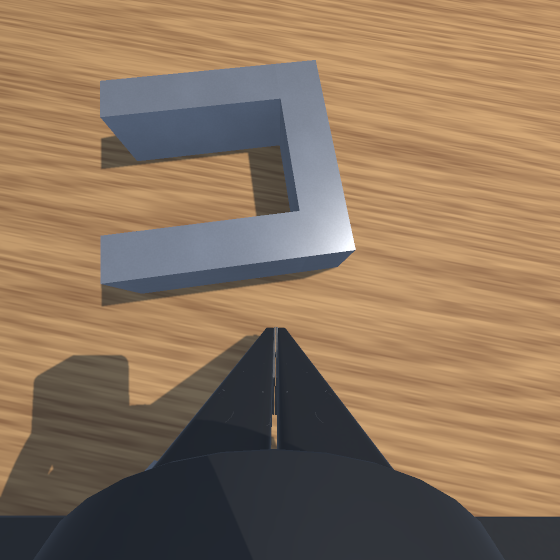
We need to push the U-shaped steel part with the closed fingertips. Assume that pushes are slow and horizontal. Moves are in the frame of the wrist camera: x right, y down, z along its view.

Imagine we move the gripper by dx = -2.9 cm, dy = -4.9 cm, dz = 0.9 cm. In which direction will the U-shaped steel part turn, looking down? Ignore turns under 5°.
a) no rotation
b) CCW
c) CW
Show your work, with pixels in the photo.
The push goes from (275, 342) to (220, 241).
In the photo, it goes mostly up.
The center of mass is at (244, 177).
The push's line passes left of the center of mass.
Pushing up, left of the center of mass, turns it clockwise.
Answer: c

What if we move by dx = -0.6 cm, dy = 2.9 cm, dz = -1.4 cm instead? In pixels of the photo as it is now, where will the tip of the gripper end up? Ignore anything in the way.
(259, 420)

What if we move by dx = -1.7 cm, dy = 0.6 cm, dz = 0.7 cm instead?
(242, 350)
